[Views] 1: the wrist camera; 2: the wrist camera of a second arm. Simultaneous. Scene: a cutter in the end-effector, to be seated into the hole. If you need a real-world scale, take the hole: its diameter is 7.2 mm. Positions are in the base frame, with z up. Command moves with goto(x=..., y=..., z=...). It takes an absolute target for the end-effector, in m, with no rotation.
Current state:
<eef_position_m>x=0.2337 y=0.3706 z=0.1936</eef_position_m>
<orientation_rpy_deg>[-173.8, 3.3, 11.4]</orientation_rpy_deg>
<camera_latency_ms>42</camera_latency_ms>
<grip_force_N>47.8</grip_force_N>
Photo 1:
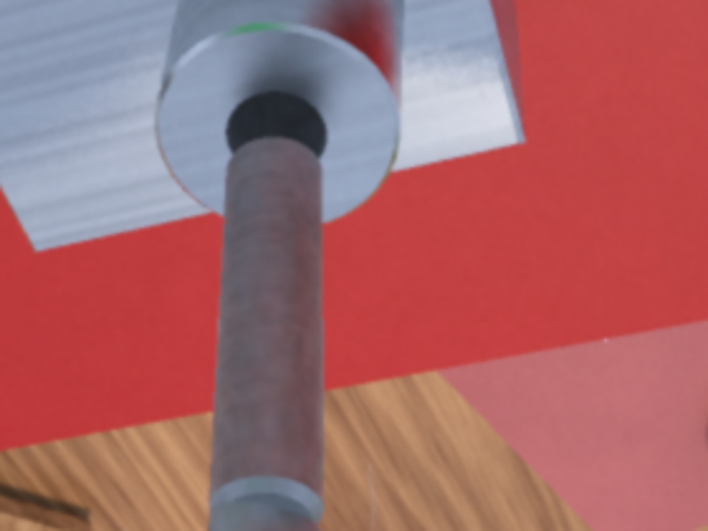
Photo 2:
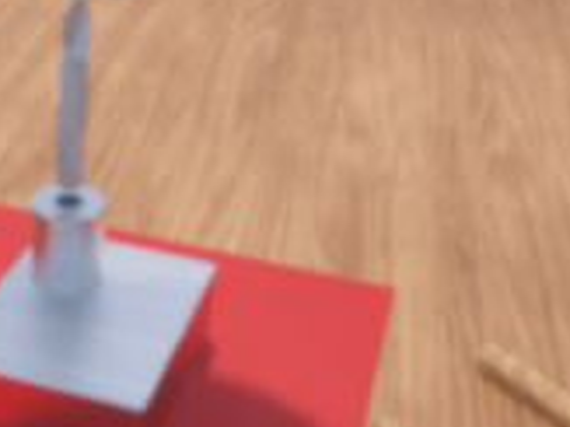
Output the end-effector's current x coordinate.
0.2337

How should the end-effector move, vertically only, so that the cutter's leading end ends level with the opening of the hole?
goto(x=0.2337, y=0.3706, z=0.1899)

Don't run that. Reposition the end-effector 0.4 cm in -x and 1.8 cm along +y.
goto(x=0.2297, y=0.3886, z=0.1936)
